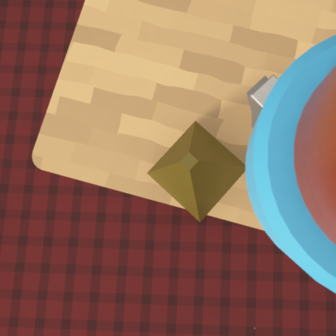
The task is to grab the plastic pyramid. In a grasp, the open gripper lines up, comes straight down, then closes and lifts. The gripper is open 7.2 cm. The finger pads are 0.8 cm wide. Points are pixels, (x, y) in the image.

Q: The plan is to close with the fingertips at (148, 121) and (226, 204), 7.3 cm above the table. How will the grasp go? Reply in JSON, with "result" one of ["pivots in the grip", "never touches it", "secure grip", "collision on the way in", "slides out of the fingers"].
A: {"result": "secure grip"}
